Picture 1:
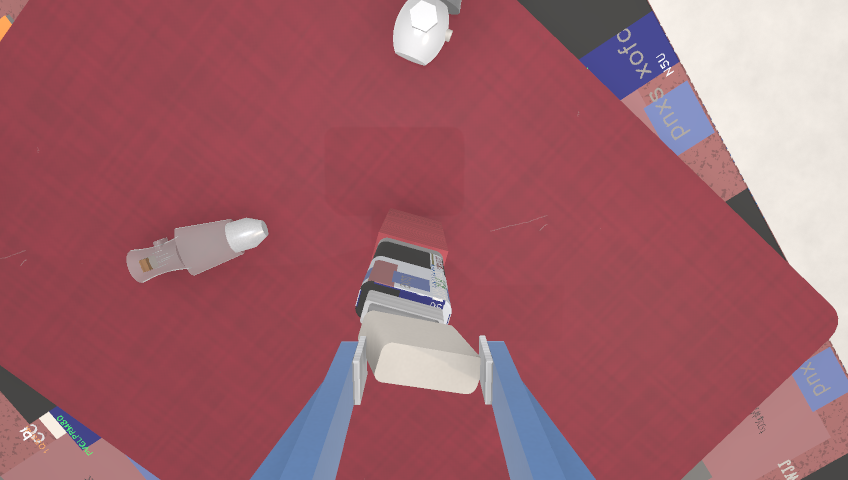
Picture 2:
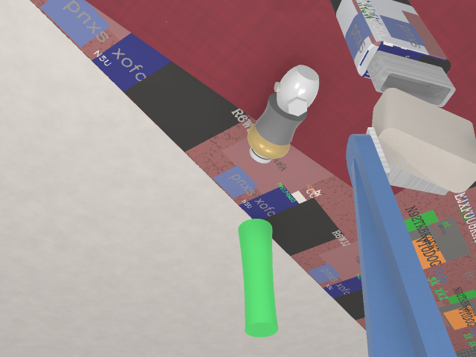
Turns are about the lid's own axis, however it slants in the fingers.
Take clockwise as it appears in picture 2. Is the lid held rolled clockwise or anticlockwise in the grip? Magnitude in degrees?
Clockwise, 18°

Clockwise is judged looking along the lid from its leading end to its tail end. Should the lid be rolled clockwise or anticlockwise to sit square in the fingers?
Clockwise

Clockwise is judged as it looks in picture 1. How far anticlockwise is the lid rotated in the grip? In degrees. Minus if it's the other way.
-18

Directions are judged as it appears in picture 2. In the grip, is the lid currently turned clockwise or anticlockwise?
Clockwise
